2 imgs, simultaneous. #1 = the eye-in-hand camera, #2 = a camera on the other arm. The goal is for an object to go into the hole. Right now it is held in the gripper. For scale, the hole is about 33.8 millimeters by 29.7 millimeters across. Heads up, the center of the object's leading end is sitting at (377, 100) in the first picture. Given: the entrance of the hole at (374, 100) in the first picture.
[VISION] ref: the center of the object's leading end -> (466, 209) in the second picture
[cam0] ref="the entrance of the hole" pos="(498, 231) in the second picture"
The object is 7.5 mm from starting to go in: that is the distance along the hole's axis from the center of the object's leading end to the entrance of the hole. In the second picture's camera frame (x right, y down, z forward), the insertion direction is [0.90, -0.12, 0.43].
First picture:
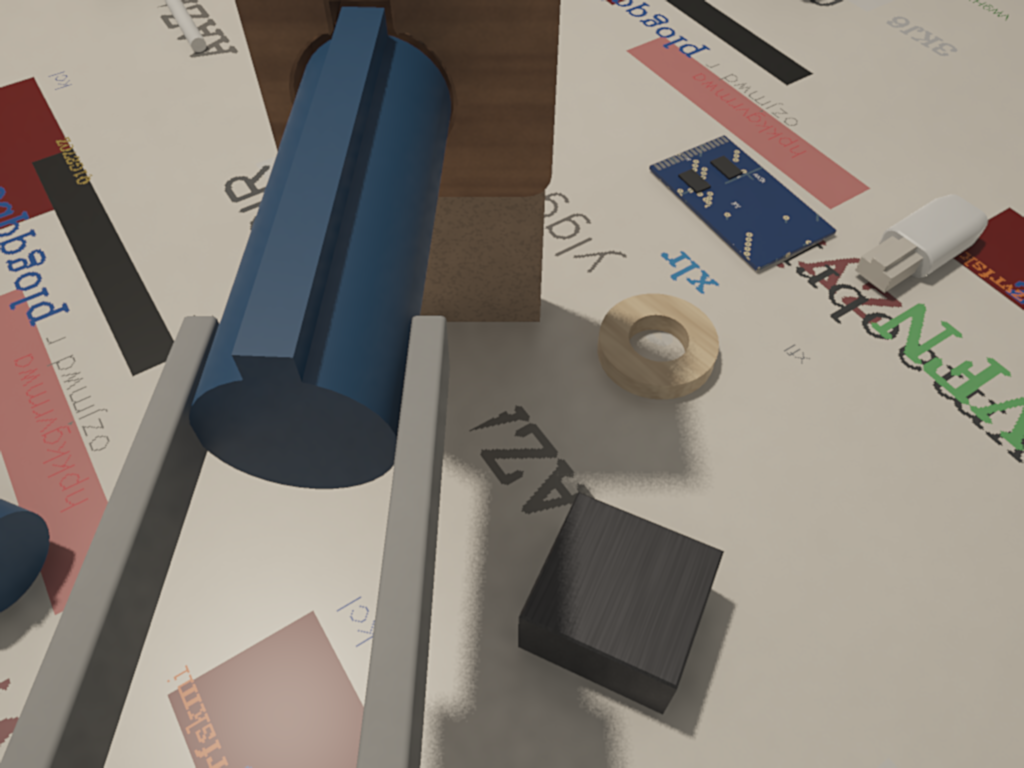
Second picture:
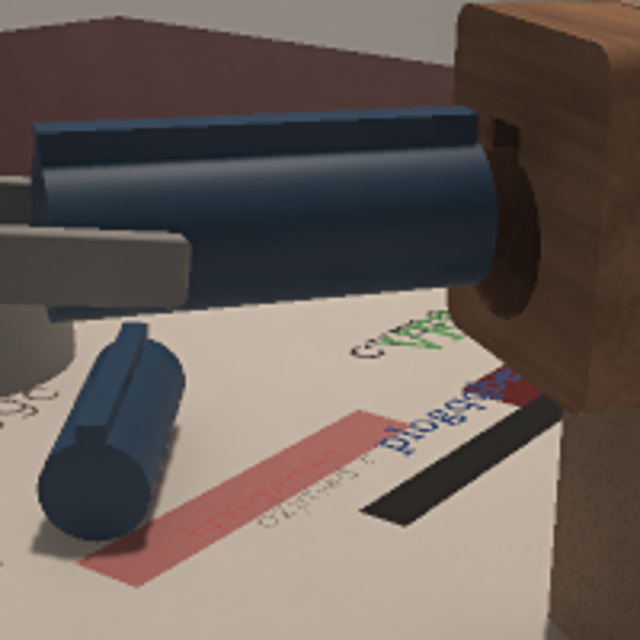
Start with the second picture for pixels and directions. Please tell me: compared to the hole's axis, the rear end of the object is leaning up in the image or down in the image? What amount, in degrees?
up, 0.7°

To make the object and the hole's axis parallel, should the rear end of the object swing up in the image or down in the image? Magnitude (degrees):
down, 0.7°

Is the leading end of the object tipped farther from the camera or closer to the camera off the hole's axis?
closer

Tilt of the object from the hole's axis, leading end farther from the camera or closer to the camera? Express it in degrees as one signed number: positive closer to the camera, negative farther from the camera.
2.8

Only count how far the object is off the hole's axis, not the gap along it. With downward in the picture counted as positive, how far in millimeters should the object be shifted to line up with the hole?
+4.4 mm

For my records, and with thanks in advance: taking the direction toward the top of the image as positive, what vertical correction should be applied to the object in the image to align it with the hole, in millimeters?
-4.4 mm

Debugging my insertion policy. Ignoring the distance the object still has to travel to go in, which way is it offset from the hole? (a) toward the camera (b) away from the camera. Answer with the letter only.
a

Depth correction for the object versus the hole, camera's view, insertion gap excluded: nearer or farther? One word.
farther
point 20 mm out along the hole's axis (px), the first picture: (362, 170)
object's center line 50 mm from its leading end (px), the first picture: (325, 316)
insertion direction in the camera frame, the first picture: [0.00, -0.81, 0.59]
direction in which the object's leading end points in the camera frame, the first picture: [0.05, -0.81, 0.58]
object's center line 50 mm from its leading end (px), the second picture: (176, 229)
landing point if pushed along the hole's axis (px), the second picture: (505, 206)
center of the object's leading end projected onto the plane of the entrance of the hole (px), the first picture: (381, 75)

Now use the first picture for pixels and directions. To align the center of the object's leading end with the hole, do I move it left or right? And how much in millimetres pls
left, 0.6 mm

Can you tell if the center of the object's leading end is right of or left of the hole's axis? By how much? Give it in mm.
right, 0.6 mm

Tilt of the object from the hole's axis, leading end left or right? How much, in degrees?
right, 2.7°
